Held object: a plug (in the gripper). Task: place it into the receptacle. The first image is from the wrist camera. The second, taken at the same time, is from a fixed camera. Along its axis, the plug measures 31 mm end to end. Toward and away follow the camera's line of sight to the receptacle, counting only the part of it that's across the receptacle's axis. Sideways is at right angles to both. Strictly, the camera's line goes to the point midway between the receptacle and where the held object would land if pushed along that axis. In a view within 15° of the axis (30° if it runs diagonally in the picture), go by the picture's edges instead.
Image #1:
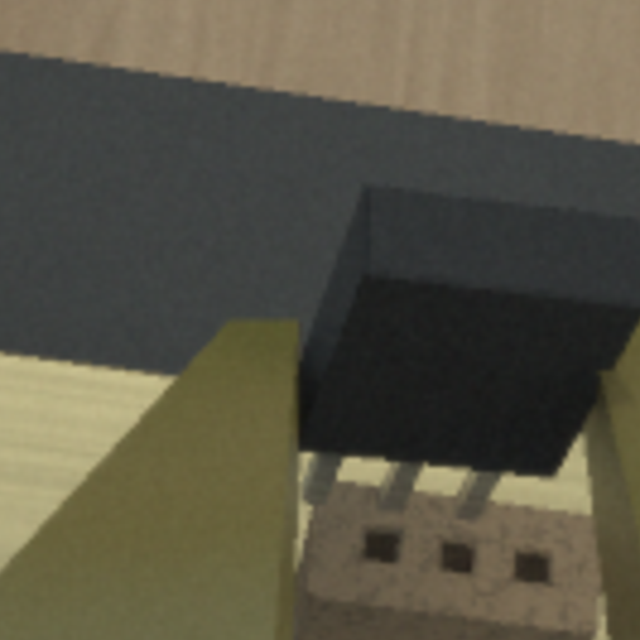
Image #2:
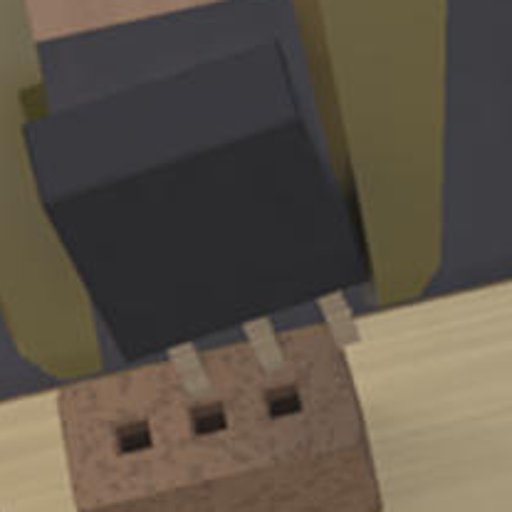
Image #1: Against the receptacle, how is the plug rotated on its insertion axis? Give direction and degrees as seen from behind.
Anticlockwise 4°

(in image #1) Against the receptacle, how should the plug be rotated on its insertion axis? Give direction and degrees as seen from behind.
Clockwise 4°

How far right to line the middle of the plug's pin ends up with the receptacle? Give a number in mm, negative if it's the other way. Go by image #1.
+5.2

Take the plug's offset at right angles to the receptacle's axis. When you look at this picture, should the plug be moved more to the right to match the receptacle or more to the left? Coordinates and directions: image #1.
right

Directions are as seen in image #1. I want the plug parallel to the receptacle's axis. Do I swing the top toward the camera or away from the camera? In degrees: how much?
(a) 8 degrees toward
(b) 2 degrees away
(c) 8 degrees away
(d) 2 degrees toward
b

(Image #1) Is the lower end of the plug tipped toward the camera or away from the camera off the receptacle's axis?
Away

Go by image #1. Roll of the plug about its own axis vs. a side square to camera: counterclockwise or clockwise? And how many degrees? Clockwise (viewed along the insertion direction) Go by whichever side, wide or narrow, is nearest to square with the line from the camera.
Counterclockwise, 21 degrees

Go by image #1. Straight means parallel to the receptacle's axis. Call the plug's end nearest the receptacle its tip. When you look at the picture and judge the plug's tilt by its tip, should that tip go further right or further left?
The tip should go further right.
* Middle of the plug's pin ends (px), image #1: (390, 502)
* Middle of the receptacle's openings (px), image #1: (457, 555)
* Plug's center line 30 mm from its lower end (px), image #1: (502, 253)
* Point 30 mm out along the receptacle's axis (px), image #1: (543, 292)
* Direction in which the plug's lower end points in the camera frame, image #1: [-0.21, 0.51, 0.84]
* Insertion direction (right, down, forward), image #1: [-0.15, 0.56, 0.81]
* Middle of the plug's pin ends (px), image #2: (274, 360)
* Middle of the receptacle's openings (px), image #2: (208, 416)
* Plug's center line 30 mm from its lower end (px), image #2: (164, 128)
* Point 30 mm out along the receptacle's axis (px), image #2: (129, 208)
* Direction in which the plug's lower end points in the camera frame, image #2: [0.06, 0.55, 0.83]
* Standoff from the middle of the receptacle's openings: 5.5 mm
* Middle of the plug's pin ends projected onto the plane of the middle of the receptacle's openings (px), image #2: (286, 396)
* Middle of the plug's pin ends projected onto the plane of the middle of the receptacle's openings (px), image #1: (377, 545)
